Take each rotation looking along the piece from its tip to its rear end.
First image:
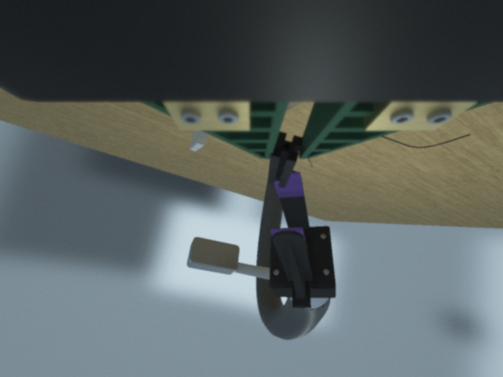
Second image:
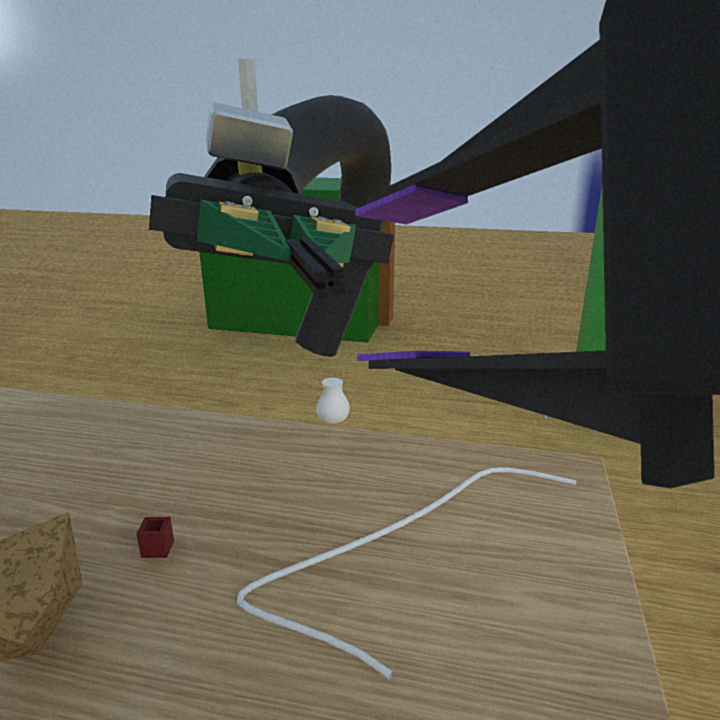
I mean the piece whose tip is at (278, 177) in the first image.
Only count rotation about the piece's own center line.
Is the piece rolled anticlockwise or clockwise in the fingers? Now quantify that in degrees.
17 deg anticlockwise
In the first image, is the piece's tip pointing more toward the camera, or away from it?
Away
